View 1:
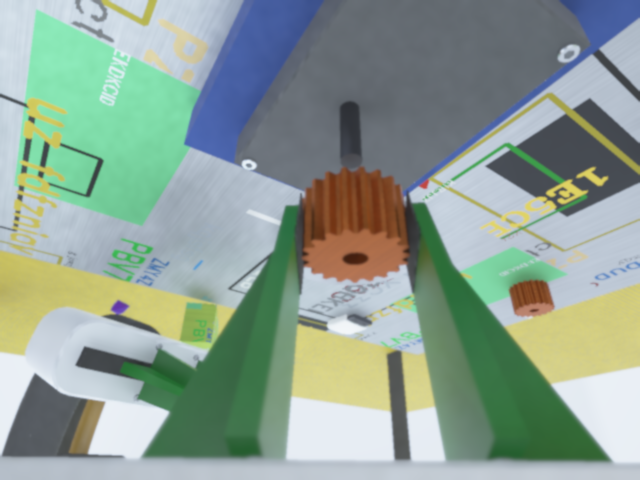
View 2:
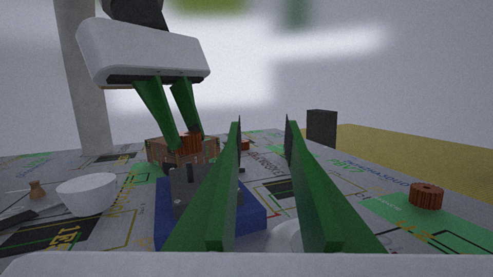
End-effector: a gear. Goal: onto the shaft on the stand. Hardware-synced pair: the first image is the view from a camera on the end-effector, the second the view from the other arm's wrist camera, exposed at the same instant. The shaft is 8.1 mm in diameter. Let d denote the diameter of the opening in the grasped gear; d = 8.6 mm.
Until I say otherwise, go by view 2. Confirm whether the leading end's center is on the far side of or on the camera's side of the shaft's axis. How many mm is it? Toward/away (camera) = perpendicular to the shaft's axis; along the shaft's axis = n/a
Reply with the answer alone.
Camera's side, 2 mm

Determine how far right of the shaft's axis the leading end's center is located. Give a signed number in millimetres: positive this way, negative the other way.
+2

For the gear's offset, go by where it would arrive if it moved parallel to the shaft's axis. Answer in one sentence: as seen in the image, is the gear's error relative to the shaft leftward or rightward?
Its error is rightward.

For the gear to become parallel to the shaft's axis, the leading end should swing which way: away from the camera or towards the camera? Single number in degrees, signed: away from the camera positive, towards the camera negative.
0

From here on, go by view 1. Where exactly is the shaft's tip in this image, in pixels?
[351, 161]

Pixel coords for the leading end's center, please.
[352, 199]

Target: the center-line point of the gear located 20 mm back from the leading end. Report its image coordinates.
[355, 249]

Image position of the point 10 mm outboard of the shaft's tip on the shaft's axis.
[352, 182]

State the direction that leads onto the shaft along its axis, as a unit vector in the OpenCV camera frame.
[0.01, -0.85, 0.53]

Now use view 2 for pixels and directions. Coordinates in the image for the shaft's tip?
[188, 162]

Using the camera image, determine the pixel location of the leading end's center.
[188, 151]

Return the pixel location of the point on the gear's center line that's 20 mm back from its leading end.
[187, 136]

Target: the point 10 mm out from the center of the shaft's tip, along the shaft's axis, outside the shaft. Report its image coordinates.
[188, 155]

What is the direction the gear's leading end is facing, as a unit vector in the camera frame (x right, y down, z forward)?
[0.04, 0.97, 0.22]

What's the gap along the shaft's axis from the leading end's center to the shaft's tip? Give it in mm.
16 mm

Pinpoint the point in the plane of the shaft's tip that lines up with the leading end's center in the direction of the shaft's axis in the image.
[190, 162]

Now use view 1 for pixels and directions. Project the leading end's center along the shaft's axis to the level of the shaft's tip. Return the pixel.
[351, 165]
